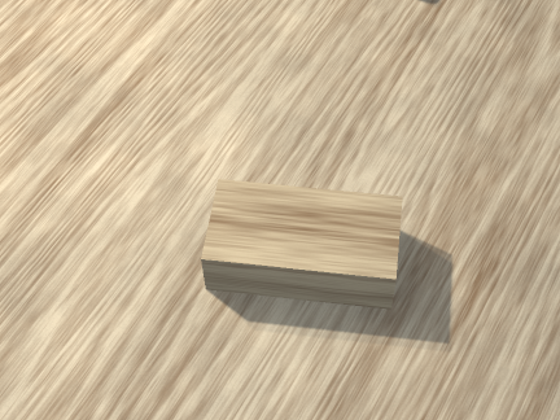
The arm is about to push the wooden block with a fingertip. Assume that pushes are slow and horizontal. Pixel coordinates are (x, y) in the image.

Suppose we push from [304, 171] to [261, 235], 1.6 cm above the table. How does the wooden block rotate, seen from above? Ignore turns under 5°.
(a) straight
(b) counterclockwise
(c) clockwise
b
